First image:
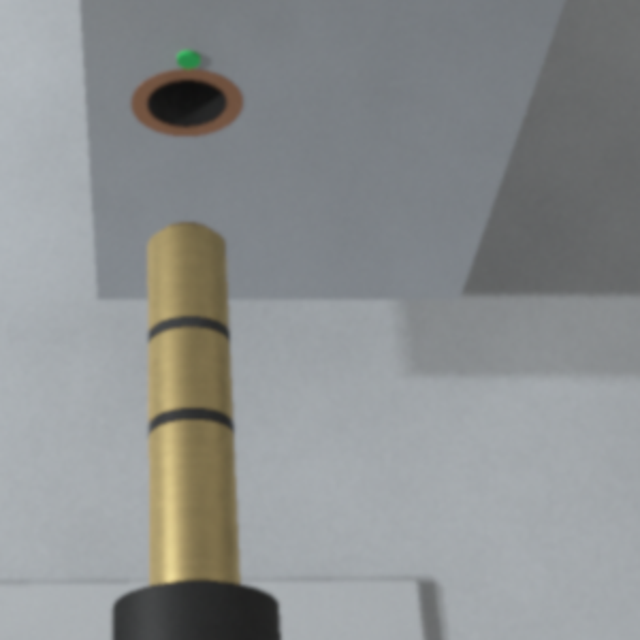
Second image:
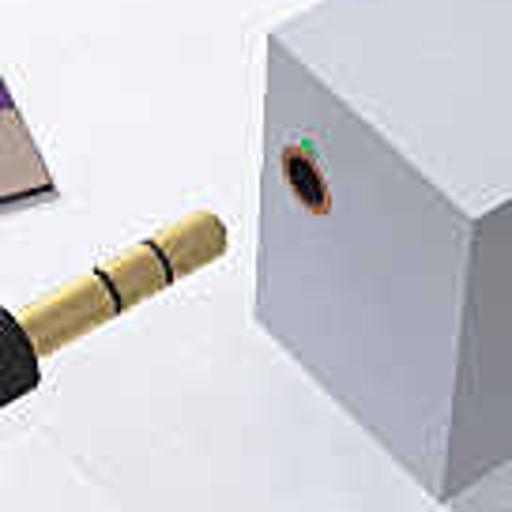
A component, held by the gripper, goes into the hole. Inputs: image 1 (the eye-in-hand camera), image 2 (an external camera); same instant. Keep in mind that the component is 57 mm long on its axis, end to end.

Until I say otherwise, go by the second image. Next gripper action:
It's lined up and straight, so slide it straight in.
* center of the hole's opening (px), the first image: (187, 103)
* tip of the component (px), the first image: (186, 236)
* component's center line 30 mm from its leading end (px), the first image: (195, 608)
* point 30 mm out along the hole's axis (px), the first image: (193, 425)
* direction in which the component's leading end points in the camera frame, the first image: [-0.01, -0.81, 0.59]
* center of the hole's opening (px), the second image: (305, 180)
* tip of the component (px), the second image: (217, 228)
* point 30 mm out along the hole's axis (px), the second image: (107, 292)
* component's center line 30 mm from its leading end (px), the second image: (11, 345)
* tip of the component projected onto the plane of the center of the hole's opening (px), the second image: (304, 179)
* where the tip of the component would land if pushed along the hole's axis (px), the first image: (184, 103)
